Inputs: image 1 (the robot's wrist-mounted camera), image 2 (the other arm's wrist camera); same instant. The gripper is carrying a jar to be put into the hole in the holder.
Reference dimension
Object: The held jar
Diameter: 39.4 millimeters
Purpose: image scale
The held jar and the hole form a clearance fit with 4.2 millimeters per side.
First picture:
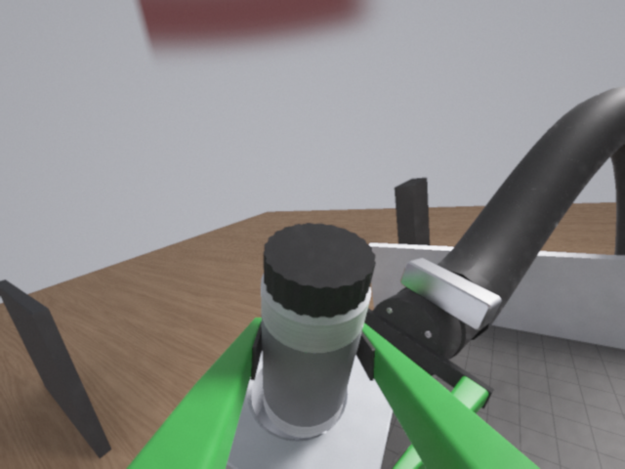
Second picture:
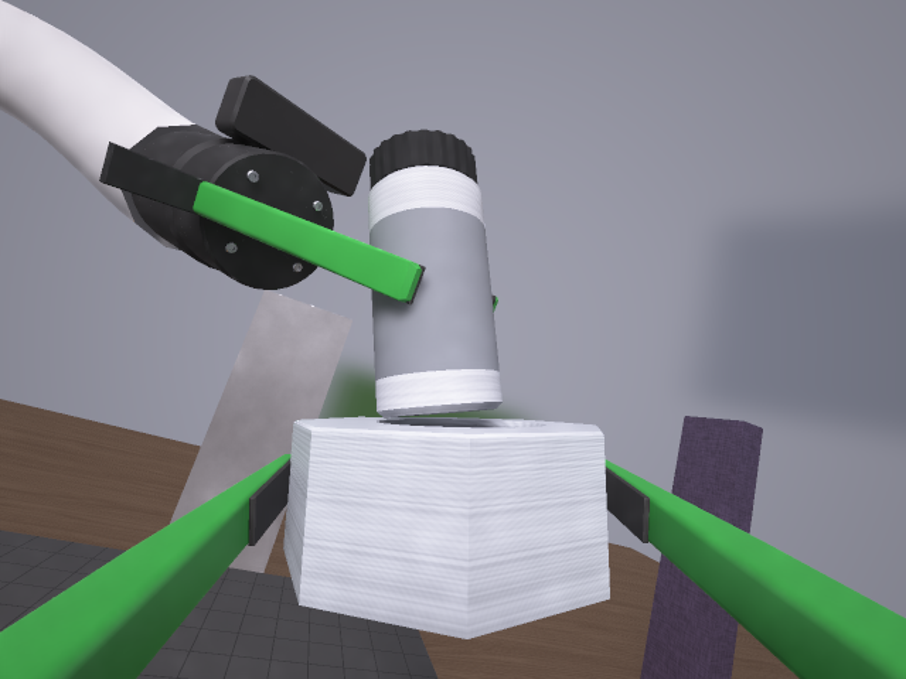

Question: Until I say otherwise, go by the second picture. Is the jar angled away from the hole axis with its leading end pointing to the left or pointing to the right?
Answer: right

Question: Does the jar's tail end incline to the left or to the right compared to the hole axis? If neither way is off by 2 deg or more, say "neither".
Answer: left

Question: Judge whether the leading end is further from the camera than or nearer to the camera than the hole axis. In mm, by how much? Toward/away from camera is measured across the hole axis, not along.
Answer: 1.4 mm further

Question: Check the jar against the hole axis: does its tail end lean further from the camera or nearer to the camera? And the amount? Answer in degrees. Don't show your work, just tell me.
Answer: 2 deg further

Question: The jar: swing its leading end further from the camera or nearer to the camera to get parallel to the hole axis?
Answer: further
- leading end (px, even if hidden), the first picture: (303, 394)
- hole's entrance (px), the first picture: (298, 386)
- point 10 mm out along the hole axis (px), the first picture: (298, 373)
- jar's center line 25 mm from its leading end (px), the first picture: (306, 363)
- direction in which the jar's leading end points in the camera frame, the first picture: [-0.08, 0.85, 0.52]
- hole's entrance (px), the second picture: (460, 422)
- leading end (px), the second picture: (440, 413)
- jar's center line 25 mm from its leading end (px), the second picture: (434, 335)
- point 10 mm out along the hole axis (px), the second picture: (461, 390)
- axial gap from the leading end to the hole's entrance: 2.6 mm
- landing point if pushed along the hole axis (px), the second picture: (440, 421)
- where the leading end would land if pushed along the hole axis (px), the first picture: (303, 397)

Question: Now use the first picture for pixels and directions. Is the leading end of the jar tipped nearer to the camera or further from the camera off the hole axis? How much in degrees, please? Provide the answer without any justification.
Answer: 6 deg further

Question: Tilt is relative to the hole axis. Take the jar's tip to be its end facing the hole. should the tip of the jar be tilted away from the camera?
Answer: no
